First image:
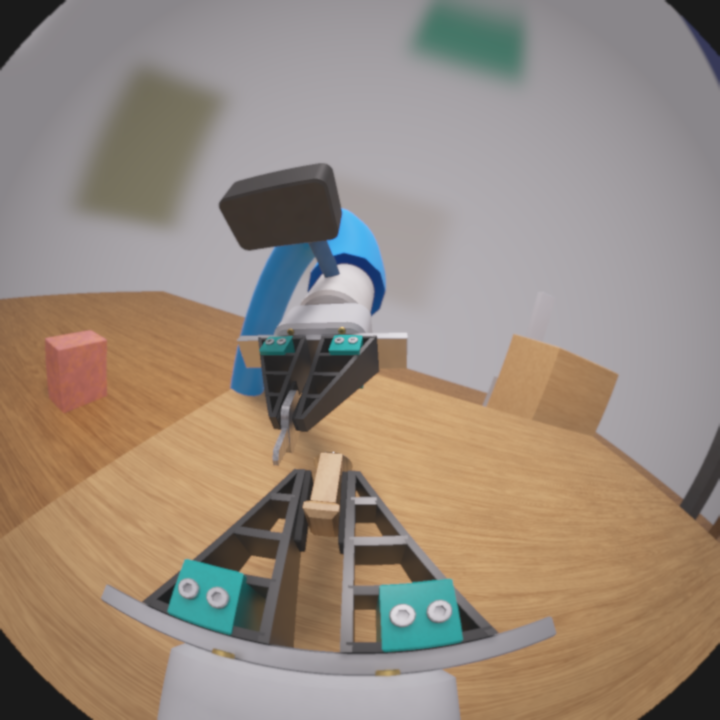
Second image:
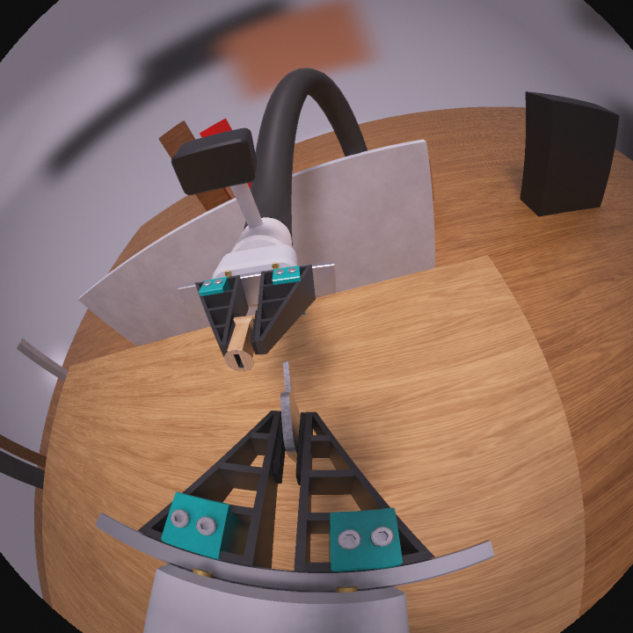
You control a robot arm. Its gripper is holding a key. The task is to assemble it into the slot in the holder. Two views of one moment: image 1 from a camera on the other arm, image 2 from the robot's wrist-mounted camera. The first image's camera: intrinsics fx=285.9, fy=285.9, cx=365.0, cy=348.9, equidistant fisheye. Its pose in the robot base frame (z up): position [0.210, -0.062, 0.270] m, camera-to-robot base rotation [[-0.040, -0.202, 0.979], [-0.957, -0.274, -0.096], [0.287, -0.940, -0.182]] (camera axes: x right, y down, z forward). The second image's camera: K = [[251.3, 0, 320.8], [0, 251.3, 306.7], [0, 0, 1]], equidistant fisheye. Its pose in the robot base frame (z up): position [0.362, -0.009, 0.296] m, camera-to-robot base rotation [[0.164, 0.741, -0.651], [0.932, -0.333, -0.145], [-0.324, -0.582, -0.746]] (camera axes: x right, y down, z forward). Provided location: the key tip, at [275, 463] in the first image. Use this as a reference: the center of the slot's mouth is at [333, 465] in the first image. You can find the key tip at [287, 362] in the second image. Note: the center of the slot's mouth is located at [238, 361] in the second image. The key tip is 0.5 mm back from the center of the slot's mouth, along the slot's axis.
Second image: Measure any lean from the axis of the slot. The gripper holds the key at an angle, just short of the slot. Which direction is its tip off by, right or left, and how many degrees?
Left, 7 degrees

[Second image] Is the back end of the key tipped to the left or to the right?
right

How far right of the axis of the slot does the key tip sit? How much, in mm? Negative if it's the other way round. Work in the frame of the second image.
23
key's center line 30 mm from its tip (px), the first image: [290, 424]
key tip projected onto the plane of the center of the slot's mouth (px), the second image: [287, 361]

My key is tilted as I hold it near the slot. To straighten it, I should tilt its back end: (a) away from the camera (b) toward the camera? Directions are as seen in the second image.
b

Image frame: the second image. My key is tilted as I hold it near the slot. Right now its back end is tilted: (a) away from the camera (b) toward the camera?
a
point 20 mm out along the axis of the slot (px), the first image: [339, 429]
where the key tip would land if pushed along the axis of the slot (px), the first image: [275, 463]
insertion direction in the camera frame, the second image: [-0.06, -0.55, 0.83]
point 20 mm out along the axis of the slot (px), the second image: [231, 394]

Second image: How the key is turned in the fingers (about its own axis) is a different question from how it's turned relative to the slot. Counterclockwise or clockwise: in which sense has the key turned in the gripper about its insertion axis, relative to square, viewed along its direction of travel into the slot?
Counterclockwise
